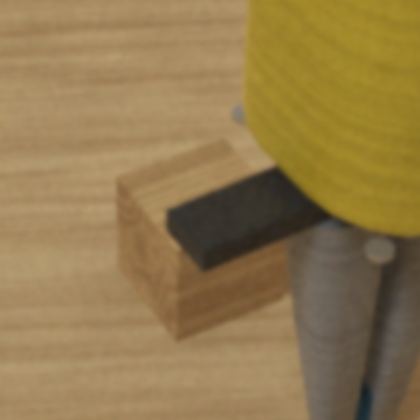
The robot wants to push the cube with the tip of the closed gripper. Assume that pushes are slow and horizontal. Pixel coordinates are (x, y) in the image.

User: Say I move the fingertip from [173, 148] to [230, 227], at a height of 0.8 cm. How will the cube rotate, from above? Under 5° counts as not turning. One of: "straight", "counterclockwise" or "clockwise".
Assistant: clockwise
